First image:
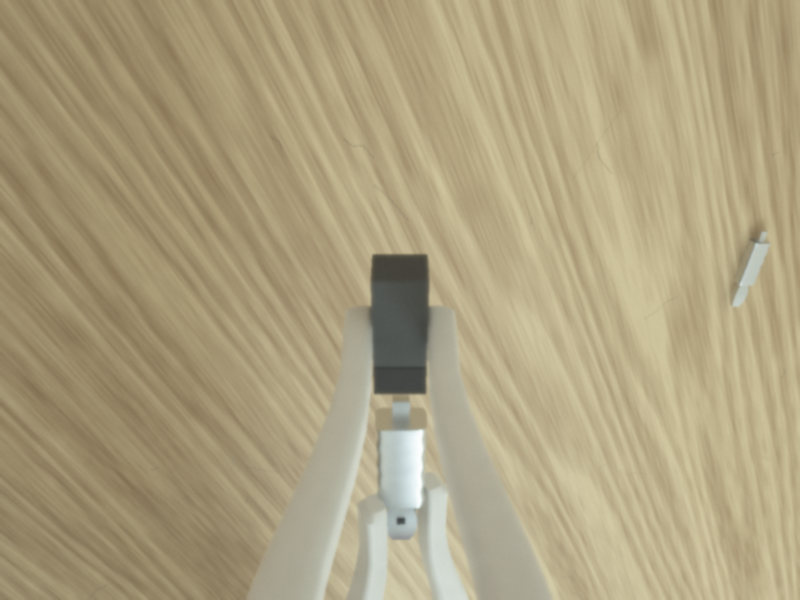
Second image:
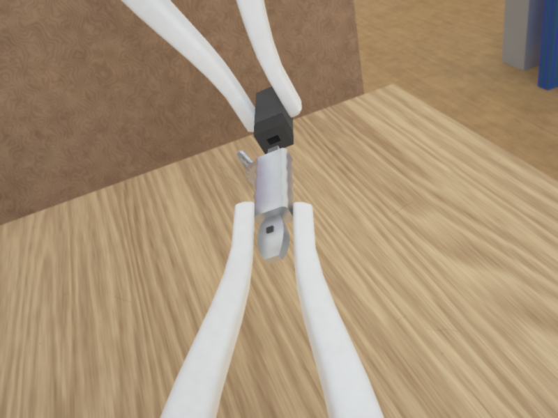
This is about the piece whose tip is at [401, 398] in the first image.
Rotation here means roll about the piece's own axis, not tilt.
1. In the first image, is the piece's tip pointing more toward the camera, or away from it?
Toward
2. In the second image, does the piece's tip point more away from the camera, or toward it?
Away
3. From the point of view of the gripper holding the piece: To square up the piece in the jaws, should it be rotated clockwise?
Yes
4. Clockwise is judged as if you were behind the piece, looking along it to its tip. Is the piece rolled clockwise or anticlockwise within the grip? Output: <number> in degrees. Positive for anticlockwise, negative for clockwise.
26
